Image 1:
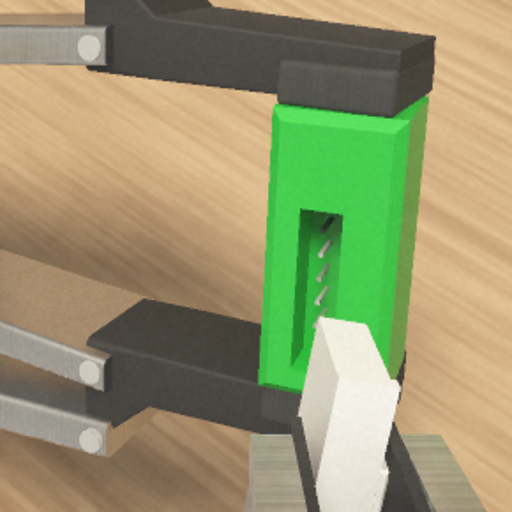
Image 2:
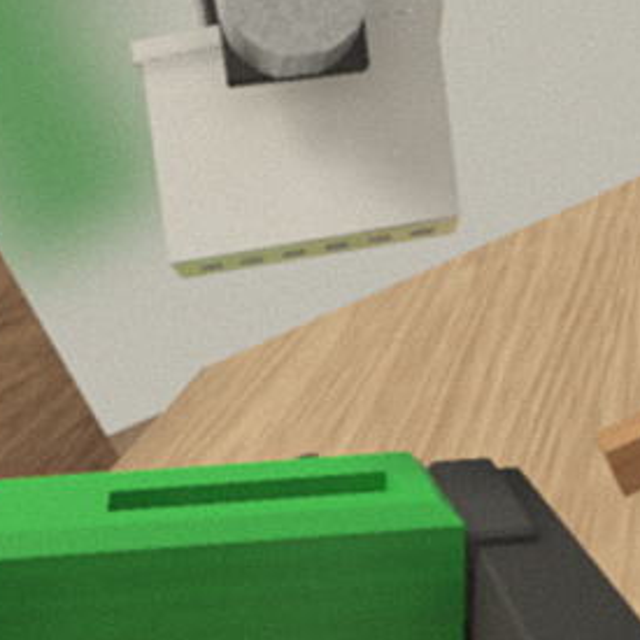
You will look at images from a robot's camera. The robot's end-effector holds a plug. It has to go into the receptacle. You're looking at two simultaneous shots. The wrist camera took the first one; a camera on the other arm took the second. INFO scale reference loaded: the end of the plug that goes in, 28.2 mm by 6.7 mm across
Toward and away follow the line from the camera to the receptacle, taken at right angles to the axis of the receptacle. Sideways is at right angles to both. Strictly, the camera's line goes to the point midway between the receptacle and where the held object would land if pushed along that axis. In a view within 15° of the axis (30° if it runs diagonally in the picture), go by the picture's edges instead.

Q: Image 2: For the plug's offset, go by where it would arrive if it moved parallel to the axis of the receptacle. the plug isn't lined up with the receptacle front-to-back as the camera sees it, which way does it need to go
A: forward, toward the camera

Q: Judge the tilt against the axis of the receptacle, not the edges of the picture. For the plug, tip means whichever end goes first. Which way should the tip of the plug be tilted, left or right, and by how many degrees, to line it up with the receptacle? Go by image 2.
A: Left, 5 degrees

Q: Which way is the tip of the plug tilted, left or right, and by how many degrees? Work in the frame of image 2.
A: Right, 5 degrees

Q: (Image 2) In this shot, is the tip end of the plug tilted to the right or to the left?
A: It's tilted to the right.

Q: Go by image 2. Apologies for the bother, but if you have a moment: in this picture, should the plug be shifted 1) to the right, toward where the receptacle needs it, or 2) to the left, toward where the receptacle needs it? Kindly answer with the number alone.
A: 2

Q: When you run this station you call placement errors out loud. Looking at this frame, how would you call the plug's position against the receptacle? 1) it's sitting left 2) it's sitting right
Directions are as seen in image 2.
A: 2

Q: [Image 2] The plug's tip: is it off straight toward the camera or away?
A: Toward, by 20°.

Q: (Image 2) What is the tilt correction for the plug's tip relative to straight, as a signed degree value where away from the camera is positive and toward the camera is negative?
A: +20°

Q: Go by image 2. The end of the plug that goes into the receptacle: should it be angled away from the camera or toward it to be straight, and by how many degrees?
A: Away from the camera, 20°
